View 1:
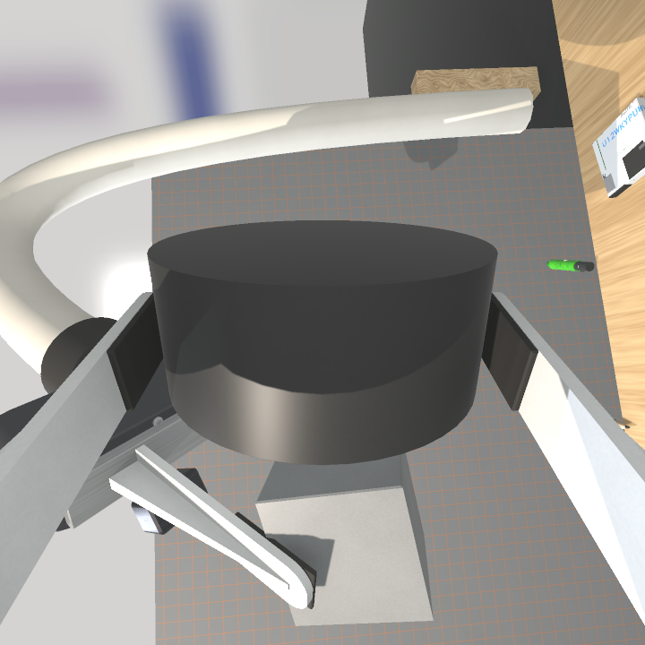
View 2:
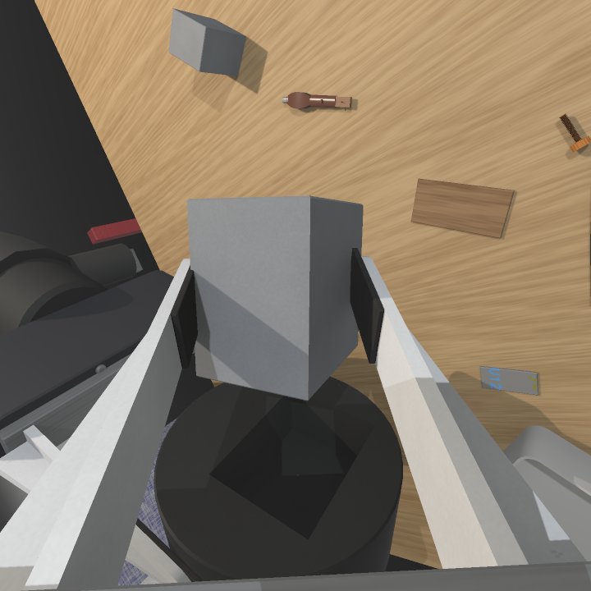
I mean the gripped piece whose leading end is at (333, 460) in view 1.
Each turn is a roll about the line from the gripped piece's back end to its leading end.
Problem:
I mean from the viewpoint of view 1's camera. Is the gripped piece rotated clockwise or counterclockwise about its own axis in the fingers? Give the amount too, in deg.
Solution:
counterclockwise, 28 degrees
